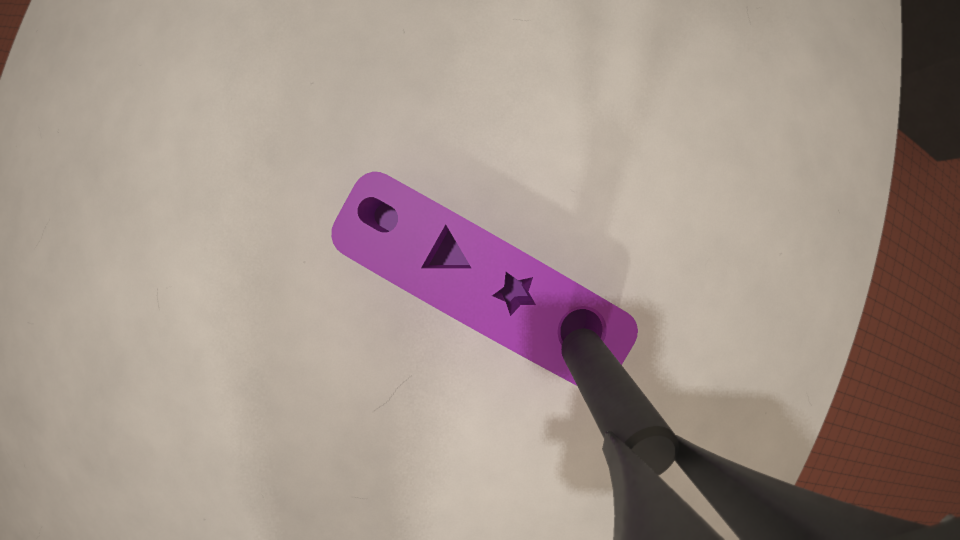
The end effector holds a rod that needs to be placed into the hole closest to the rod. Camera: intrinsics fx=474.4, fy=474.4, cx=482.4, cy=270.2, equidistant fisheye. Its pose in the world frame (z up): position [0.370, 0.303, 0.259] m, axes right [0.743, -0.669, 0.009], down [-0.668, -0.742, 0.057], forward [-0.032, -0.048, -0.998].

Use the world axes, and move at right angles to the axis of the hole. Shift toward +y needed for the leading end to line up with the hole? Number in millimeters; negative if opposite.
4.5

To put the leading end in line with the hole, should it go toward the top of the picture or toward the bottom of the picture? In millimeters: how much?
Up, 7.0 mm

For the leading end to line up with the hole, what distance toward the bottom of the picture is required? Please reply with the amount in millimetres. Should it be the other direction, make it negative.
-7.0

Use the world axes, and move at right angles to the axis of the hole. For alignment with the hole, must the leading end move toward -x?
No

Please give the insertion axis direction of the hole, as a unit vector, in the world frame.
[0.00, 0.00, -1.00]

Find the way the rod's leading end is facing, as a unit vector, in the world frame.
[0.08, 0.12, -0.99]

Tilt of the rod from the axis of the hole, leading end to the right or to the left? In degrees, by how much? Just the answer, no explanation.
Left, 1°

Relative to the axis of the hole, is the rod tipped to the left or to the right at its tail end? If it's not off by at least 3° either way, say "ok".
ok

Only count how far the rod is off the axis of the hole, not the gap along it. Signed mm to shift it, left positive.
-1.0 mm

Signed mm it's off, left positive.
1.0 mm

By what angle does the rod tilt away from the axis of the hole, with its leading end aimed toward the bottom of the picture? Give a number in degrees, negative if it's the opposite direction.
-8

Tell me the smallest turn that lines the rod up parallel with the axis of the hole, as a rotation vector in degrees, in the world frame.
[-7, 4, 0]

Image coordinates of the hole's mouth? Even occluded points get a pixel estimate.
[582, 331]

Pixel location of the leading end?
[580, 346]

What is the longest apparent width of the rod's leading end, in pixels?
33 px

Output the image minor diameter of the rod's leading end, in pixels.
29 px

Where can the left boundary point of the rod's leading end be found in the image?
[564, 347]

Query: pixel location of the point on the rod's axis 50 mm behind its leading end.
[611, 394]

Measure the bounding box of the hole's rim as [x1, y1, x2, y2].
[561, 309, 603, 352]

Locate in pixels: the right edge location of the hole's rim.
[603, 330]

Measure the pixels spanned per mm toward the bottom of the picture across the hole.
2.1

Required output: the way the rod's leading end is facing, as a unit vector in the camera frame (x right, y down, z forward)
[-0.03, -0.20, 0.98]

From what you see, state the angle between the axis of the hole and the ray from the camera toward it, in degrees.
16°

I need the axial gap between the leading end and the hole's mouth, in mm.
2.3 mm

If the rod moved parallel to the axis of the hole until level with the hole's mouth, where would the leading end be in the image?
[579, 345]
